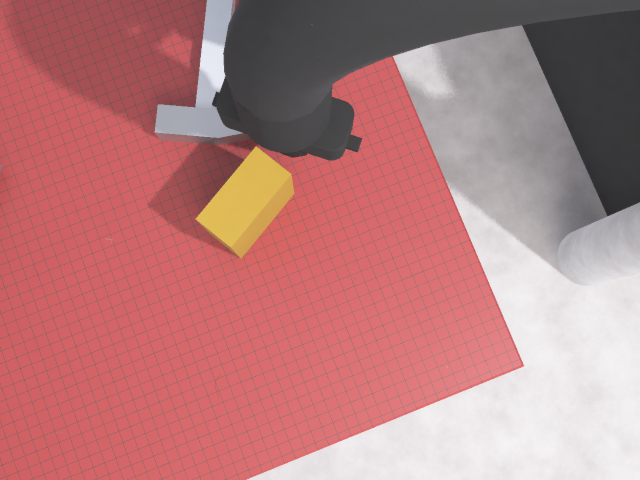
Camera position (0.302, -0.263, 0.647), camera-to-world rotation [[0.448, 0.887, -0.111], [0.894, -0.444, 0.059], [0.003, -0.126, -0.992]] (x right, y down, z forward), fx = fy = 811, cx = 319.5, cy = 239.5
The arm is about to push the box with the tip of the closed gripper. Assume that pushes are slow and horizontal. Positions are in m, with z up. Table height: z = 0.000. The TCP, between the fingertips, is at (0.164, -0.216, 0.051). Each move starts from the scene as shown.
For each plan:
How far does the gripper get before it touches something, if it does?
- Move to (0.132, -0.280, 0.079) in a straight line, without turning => About 0.012 m
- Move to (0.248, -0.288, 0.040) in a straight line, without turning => About 0.007 m
